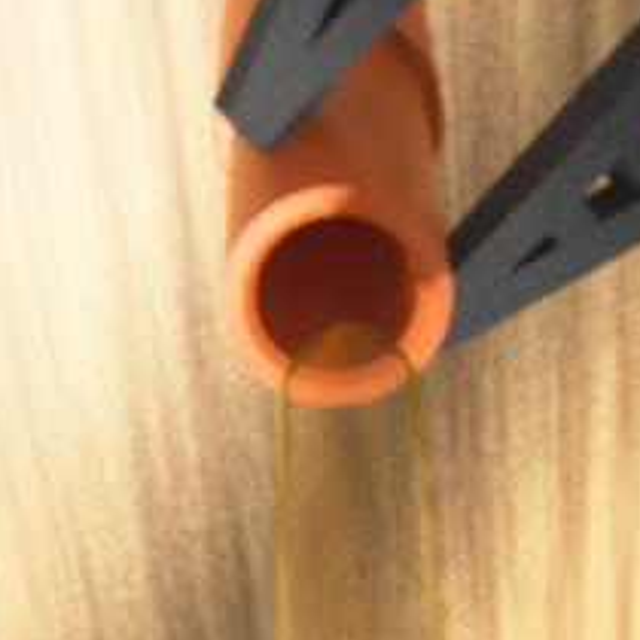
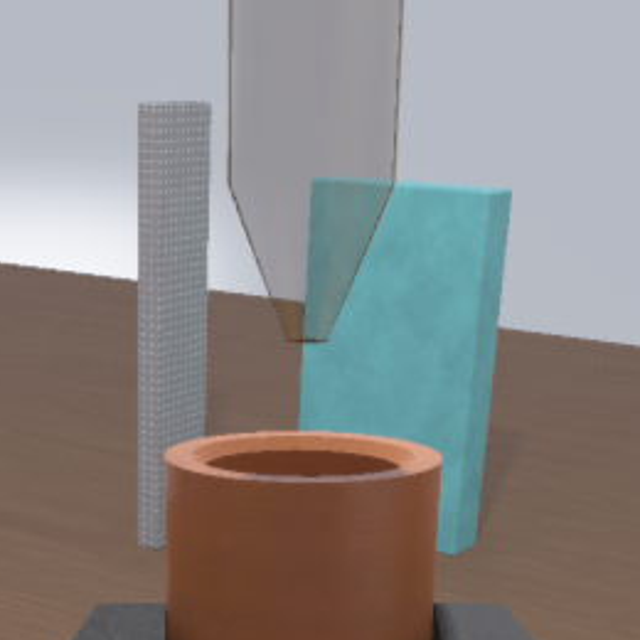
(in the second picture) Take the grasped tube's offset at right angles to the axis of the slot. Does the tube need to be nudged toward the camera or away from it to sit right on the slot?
Away from it
